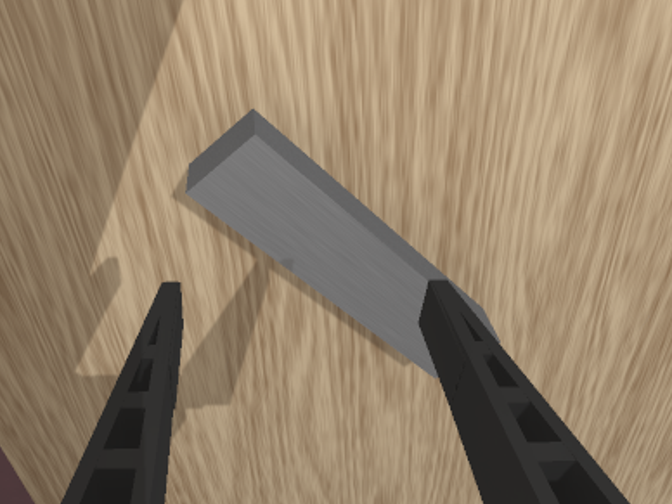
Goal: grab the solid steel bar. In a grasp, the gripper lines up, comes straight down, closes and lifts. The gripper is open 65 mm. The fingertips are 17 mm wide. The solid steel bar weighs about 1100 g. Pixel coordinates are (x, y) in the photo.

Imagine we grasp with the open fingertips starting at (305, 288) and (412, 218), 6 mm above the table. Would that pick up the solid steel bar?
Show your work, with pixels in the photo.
Way in: clear.
The fingers overlap it by 15 mm from their tips.
Width at the pads: 39 mm
Once gripped, the pads press on it head-on.
Weight: about 1100 g
Center of mass: (354, 258), 3 mm horizontally from the middle of where it's gripped
The pads can hold that.
Answer: Yes.
